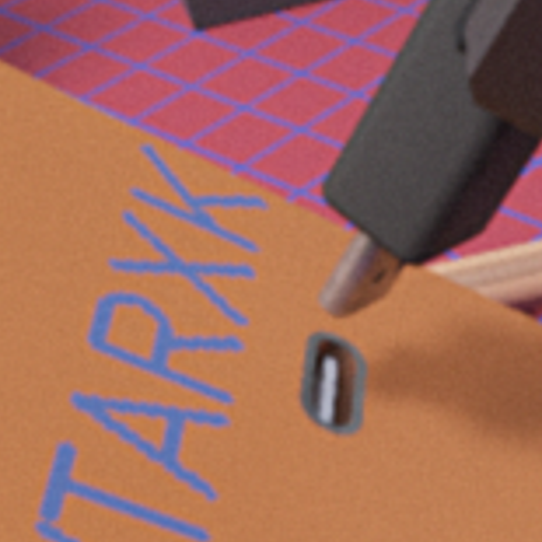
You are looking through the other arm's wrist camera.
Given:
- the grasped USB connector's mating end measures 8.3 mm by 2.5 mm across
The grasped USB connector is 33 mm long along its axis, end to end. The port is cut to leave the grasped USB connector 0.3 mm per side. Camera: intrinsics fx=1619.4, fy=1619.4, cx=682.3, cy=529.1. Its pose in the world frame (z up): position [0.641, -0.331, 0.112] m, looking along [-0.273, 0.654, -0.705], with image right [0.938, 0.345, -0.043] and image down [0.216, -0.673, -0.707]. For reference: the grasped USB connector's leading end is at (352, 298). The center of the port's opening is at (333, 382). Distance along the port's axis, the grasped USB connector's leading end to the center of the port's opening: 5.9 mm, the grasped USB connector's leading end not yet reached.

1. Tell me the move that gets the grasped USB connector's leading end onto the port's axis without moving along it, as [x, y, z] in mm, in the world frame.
[1.9, -0.9, -1.0]
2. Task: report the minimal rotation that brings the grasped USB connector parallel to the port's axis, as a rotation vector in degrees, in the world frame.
[6, 2, -5]
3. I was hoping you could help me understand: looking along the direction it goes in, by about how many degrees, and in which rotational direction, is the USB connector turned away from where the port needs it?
29° clockwise
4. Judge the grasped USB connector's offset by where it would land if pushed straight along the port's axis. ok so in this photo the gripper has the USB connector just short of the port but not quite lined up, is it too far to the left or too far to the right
too far to the left
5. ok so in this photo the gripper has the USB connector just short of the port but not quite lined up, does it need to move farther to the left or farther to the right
farther to the right
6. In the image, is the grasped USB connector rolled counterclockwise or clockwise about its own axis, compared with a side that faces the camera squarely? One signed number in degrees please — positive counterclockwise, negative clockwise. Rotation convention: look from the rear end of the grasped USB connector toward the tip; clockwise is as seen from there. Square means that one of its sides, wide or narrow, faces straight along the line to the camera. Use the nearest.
-14
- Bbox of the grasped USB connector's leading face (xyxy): [315, 276, 386, 320]
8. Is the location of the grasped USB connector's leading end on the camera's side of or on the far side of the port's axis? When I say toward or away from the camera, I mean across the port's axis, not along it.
Far side
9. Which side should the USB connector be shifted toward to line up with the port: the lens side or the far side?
the lens side
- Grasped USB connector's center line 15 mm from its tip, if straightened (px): (462, 131)
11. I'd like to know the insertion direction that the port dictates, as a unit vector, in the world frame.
[-0.55, -0.26, -0.79]
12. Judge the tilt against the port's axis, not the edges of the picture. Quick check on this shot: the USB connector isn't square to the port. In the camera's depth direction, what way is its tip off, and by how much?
Toward the camera, 7°
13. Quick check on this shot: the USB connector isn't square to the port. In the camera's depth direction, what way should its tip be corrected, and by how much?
Away from the camera, 7°
